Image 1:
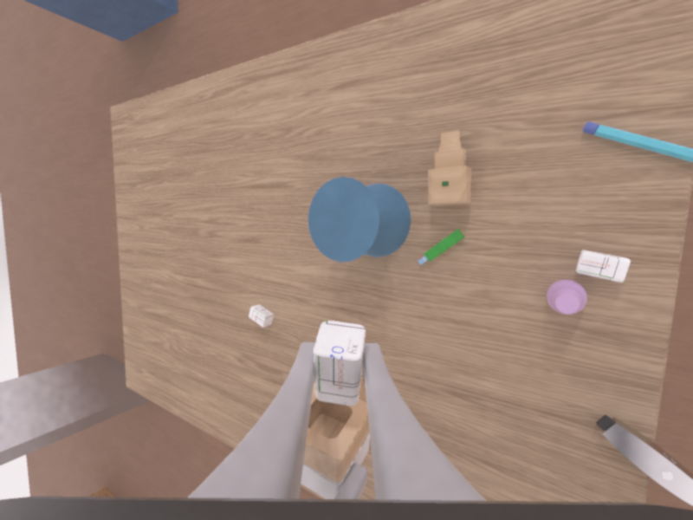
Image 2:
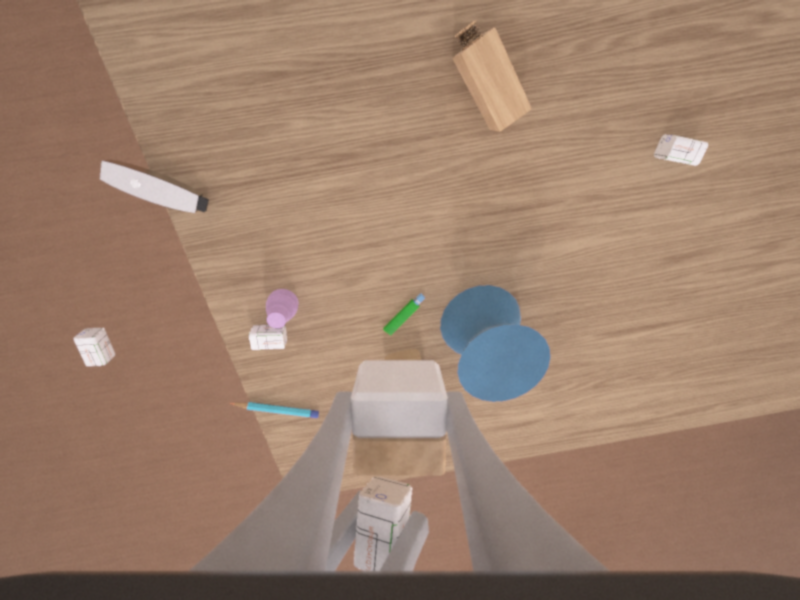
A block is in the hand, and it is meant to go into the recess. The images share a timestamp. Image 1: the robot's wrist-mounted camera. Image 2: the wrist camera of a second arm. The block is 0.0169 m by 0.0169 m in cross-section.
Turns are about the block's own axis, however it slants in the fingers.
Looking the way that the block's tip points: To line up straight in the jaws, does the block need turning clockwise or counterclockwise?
counterclockwise
